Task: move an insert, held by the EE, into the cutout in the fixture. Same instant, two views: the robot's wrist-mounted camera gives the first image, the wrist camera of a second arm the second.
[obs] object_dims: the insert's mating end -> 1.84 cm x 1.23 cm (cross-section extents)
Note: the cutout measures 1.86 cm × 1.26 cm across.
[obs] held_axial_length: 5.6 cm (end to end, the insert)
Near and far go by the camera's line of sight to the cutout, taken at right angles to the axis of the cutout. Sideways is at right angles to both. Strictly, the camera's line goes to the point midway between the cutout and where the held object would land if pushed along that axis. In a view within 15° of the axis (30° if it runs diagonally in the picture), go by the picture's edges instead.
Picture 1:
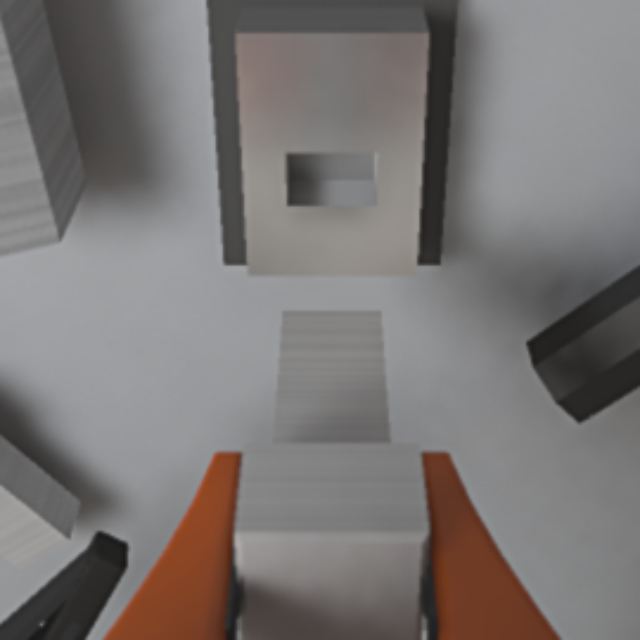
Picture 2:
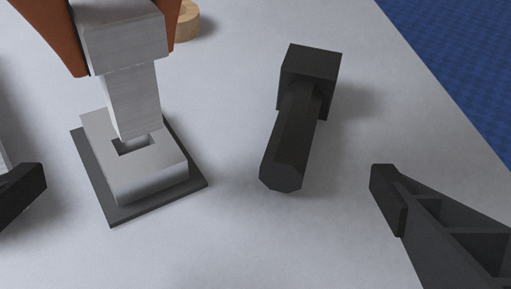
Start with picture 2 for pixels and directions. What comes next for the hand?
Move the insert 3.8 mm left and 18.5 mm to the far side. Then slide it straight in.

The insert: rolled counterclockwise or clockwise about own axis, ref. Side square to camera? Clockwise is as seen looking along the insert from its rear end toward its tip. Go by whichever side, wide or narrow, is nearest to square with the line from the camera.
Counterclockwise
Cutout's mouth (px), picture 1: (331, 180)
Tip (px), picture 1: (331, 336)
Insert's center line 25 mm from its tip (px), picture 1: (331, 434)
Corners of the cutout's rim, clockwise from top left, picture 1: (285, 153), (377, 153), (376, 206), (286, 206)
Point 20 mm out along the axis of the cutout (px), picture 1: (331, 234)
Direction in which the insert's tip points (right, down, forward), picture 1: [0.00, -0.47, 0.88]
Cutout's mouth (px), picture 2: (133, 141)
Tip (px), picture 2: (138, 126)
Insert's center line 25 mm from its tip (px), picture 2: (128, 79)
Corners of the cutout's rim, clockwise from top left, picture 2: (110, 140), (146, 127), (155, 143), (119, 156)
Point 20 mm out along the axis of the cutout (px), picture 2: (126, 112)
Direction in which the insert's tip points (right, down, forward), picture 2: [-0.05, 0.69, 0.72]
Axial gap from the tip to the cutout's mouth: 26.6 mm
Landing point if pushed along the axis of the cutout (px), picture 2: (147, 166)
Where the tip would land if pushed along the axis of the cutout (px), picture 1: (331, 256)

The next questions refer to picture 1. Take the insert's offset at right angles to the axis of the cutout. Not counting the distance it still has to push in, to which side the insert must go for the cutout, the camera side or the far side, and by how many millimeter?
To the camera side, 18.9 mm.

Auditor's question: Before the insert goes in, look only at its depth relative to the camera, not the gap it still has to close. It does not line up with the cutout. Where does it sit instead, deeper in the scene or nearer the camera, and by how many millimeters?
Deeper in the scene, 18.9 mm
